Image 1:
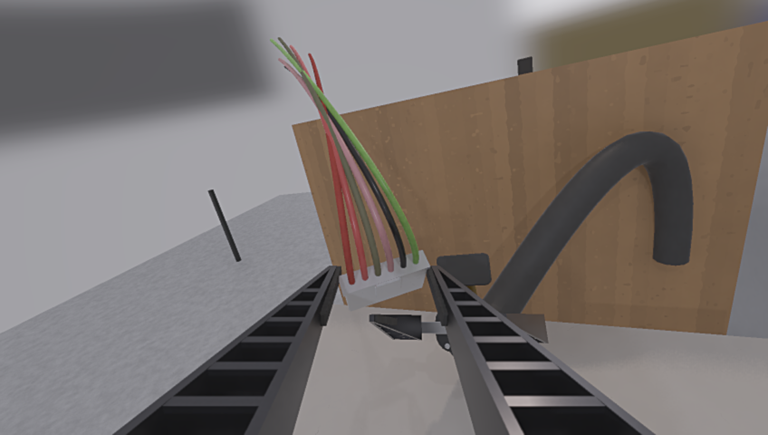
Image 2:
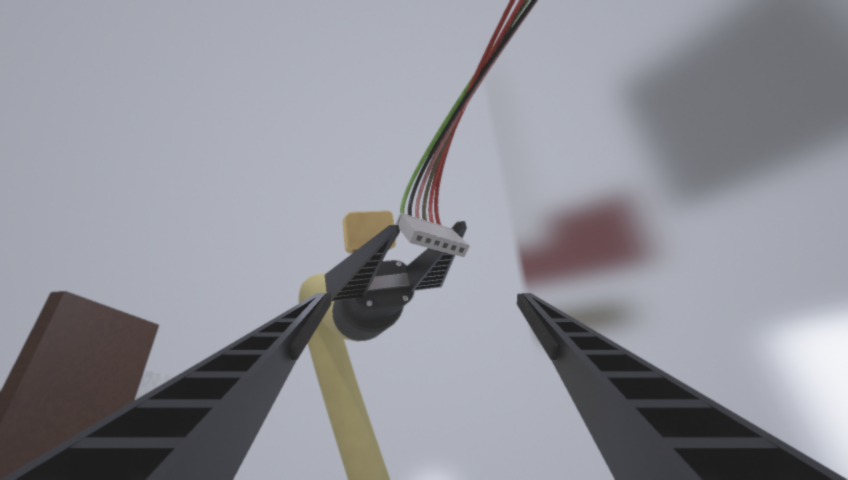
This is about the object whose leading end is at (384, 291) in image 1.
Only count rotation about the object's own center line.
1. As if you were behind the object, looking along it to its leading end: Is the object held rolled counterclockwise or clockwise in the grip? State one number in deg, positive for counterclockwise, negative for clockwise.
19
